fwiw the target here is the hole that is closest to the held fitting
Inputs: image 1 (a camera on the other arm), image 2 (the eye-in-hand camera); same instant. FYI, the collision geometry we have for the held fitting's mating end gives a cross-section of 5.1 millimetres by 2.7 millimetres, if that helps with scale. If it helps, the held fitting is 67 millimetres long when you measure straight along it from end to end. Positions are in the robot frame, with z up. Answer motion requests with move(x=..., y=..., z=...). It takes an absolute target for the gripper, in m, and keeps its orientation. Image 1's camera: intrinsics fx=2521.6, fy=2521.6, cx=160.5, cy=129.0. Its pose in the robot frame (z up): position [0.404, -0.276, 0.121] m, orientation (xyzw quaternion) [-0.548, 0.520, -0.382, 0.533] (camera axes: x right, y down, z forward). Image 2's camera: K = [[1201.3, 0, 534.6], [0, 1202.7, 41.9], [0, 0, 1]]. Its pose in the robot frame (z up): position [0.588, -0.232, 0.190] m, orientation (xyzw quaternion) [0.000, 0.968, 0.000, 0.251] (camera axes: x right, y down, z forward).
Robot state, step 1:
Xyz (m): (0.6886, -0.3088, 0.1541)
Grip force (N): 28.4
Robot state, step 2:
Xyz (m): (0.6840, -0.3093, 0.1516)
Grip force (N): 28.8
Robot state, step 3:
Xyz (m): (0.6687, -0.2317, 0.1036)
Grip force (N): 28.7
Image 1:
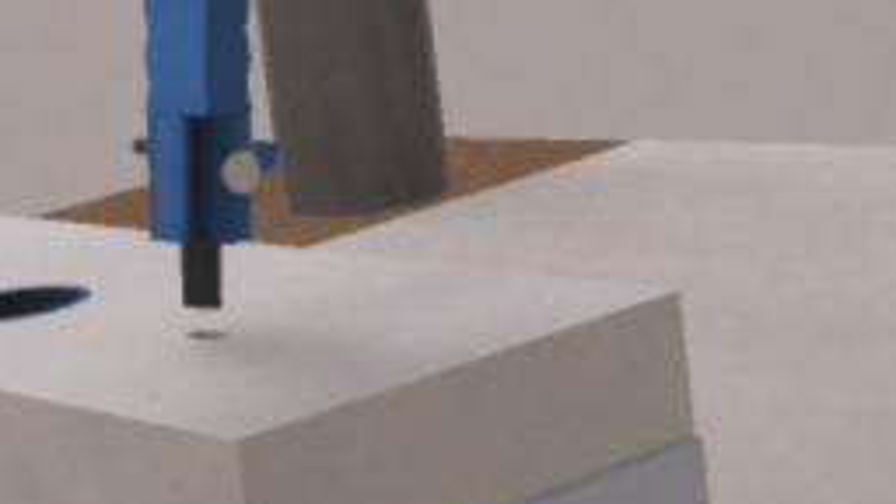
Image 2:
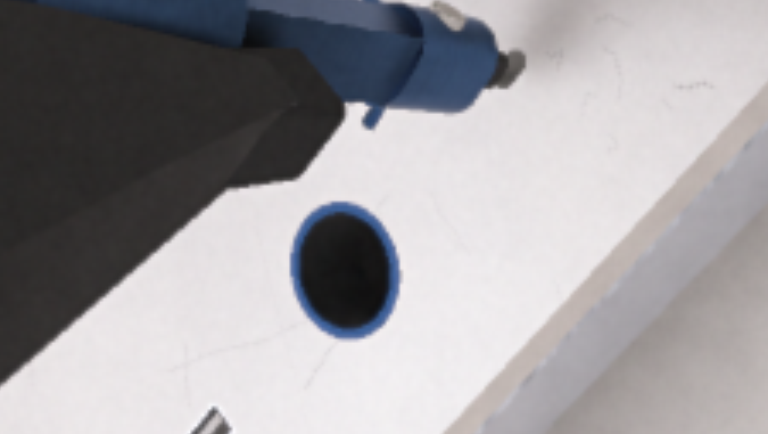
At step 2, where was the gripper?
(0.6840, -0.3093, 0.1516)

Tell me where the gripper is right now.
(0.6687, -0.2317, 0.1036)

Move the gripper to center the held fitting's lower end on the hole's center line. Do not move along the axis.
move(x=0.6686, y=-0.2318, z=0.1036)
